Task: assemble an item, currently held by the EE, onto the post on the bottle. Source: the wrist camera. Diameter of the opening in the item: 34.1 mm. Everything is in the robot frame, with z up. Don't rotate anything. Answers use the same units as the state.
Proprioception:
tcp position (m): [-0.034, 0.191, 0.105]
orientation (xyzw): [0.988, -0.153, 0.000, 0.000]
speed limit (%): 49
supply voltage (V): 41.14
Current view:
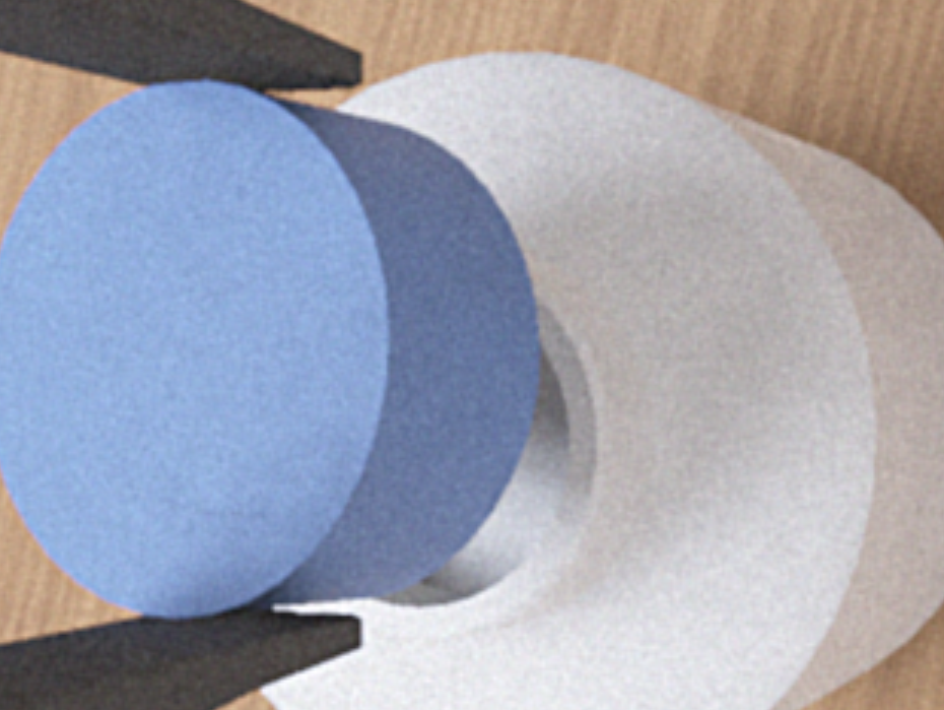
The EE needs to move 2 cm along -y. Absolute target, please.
[-0.034, 0.171, 0.105]
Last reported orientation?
[0.988, -0.153, 0.000, 0.000]
